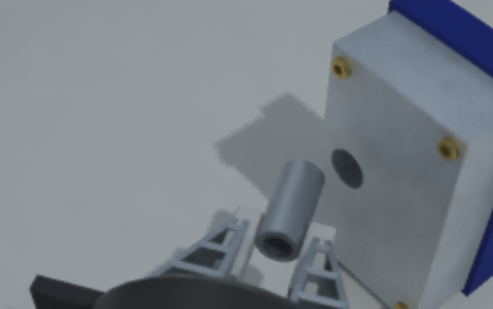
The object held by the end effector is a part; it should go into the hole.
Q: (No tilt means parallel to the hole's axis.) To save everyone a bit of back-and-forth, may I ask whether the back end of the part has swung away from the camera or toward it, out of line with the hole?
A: Toward
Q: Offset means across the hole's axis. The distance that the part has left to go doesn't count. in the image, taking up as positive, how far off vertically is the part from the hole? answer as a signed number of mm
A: +6 mm
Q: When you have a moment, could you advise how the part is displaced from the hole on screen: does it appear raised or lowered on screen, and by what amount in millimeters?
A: Raised, 6 mm
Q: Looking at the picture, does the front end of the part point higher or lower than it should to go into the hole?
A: higher
